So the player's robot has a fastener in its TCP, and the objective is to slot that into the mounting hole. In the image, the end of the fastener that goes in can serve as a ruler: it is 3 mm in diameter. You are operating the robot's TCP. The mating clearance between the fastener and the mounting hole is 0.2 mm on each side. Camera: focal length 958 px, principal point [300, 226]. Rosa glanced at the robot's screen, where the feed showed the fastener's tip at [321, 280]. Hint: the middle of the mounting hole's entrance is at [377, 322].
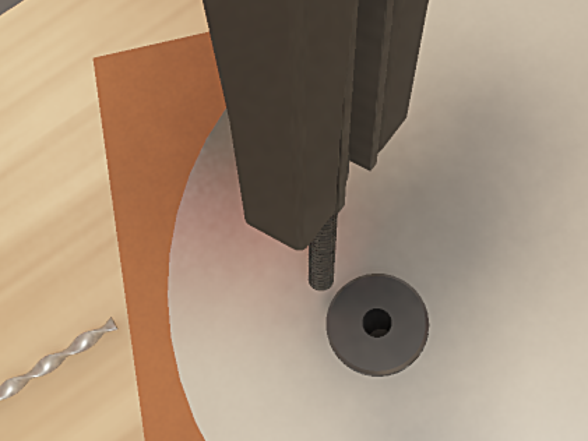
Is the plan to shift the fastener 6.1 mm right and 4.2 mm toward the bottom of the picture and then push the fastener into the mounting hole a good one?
Not yet. Tilt the fastener's top 6° left and 18° toward the bottom of the picture, pivoting on its tip. Then make that move, and push it straight in.
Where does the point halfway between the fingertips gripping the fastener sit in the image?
[328, 174]
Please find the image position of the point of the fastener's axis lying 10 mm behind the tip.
[322, 231]
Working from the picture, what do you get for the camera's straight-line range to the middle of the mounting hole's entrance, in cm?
11.2 cm
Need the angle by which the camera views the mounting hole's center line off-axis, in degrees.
10
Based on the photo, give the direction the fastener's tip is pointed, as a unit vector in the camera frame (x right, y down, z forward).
[0.00, 0.56, 0.83]
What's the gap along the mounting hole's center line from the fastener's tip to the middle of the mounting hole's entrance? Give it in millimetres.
Unclear from nearly end-on: probably 1 to 13 mm. A side view would settle it.
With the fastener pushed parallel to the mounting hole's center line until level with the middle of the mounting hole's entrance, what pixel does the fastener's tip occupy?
[324, 288]
